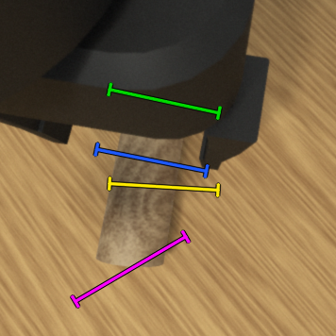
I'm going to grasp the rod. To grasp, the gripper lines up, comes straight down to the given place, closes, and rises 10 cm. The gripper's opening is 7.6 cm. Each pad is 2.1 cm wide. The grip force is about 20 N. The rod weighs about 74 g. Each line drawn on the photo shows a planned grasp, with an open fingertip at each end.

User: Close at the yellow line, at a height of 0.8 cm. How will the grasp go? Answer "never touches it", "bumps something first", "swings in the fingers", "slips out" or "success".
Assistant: success
